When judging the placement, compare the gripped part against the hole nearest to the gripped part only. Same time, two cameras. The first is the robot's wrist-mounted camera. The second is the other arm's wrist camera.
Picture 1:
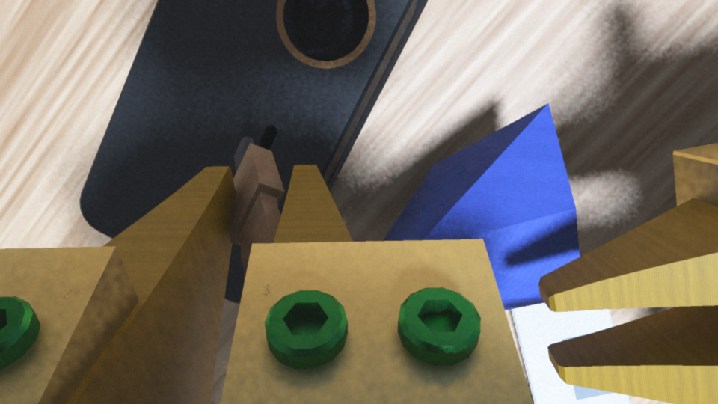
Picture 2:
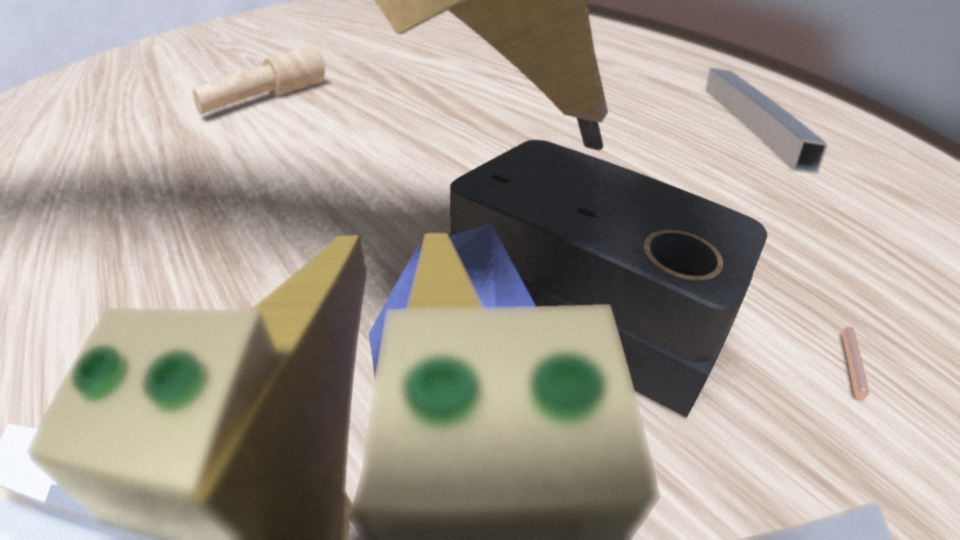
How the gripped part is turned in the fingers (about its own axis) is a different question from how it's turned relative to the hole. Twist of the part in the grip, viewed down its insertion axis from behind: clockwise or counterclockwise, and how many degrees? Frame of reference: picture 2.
Clockwise 30°
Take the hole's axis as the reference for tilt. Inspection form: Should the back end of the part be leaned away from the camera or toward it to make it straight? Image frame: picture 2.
The back end should be leaned 23° away from the camera.
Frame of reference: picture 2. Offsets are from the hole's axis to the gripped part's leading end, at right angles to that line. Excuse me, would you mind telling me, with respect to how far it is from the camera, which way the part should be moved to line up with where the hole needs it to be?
Farther from the camera
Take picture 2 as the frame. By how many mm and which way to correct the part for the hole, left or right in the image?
0.6 mm right
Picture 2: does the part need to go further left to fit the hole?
no
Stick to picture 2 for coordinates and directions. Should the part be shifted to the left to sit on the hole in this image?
No
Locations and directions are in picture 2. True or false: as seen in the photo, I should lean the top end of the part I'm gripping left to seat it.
False
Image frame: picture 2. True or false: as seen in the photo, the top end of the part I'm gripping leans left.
True
